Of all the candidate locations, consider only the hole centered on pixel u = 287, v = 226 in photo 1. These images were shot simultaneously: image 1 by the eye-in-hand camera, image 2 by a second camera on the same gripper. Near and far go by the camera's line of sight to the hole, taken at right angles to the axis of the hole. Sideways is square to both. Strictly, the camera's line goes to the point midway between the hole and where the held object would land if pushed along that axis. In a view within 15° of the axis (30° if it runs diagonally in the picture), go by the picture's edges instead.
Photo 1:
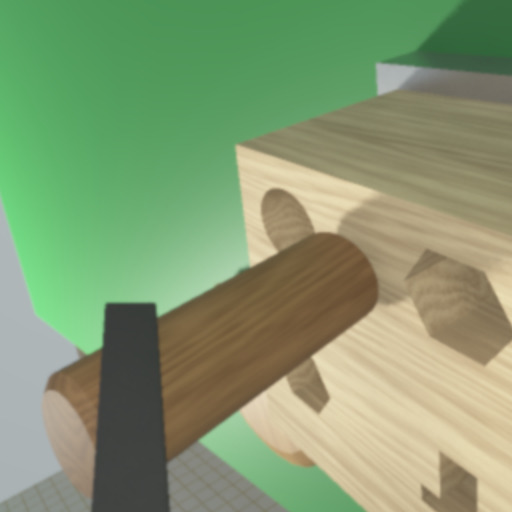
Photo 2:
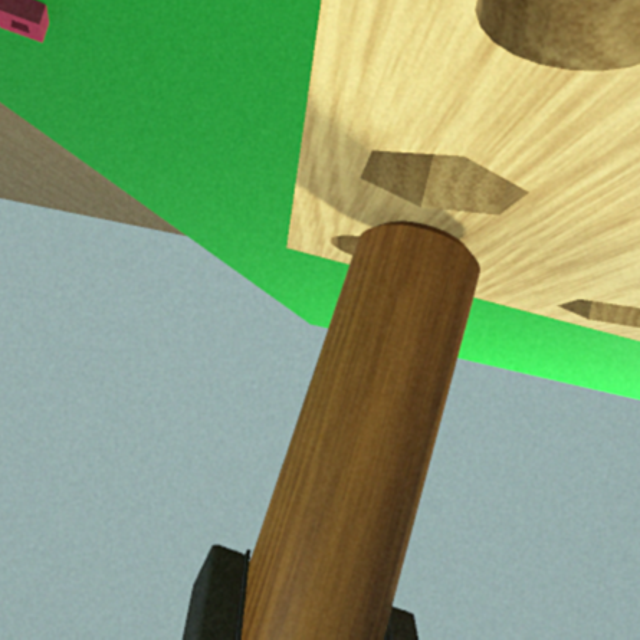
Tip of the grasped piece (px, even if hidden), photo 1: (340, 272)
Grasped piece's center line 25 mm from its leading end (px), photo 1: (272, 315)
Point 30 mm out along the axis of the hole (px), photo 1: (192, 267)
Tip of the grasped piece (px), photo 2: (420, 247)
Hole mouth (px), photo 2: (382, 253)
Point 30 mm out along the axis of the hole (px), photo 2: (345, 400)
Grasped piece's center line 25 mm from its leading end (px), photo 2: (380, 383)
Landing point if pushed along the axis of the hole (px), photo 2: (423, 236)
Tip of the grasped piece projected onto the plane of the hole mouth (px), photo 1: (346, 269)
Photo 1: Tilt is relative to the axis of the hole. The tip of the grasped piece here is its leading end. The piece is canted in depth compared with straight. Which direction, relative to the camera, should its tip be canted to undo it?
Toward the camera
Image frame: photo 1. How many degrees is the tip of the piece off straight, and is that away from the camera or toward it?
12°, away from the camera
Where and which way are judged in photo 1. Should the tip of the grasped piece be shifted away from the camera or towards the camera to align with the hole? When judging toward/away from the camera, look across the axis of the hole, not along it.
Away
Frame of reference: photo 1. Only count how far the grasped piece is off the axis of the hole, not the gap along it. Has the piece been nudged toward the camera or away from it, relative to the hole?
Toward it
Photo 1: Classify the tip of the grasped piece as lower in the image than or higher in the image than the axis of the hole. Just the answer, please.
Lower
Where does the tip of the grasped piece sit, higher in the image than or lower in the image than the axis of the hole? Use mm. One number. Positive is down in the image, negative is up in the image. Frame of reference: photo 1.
15
